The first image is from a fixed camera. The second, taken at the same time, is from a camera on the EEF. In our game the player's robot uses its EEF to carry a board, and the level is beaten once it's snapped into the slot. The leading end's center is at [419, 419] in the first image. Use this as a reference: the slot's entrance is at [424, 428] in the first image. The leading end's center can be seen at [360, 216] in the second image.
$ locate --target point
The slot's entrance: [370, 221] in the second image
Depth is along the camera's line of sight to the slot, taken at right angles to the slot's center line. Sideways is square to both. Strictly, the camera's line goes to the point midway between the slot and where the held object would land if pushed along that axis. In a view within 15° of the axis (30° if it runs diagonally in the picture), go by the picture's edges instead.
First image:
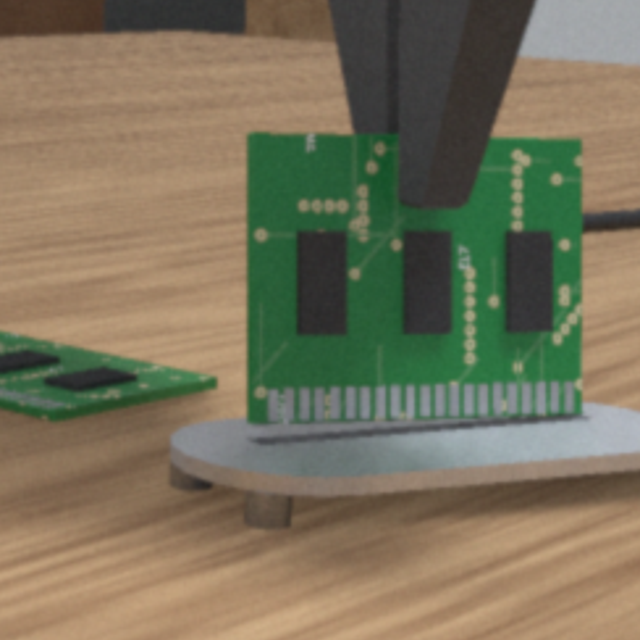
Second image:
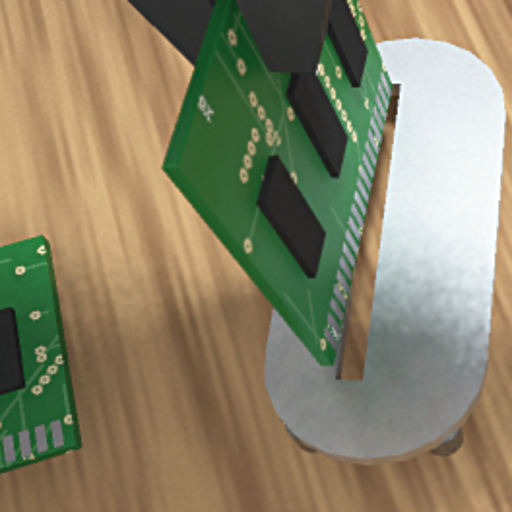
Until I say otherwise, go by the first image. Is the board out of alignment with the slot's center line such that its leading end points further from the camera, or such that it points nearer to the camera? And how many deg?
7° nearer
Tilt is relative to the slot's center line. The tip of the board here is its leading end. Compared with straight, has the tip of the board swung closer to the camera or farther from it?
closer
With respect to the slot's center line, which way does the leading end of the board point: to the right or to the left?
Right
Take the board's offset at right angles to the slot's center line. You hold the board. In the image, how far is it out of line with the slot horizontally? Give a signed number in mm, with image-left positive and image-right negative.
+0.7 mm
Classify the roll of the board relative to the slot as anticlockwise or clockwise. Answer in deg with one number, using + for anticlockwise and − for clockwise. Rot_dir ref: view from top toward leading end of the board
-3
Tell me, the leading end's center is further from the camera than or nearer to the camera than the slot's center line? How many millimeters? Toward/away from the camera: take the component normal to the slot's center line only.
1.0 mm further
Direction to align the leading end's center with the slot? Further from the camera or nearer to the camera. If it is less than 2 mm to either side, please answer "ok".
ok
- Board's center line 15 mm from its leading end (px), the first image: [419, 290]
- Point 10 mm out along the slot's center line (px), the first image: [429, 343]
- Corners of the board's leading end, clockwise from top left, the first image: [249, 424], [572, 413], [580, 415], [256, 425]
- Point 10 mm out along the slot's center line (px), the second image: [351, 167]
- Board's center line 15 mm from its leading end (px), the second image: [311, 127]
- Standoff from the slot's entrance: 0.8 mm
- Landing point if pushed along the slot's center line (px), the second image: [361, 220]
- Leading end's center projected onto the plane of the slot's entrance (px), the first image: [418, 426]
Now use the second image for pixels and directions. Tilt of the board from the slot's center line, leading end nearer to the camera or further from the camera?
Nearer
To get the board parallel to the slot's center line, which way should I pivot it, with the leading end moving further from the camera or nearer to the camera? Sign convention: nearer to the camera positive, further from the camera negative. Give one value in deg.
-5
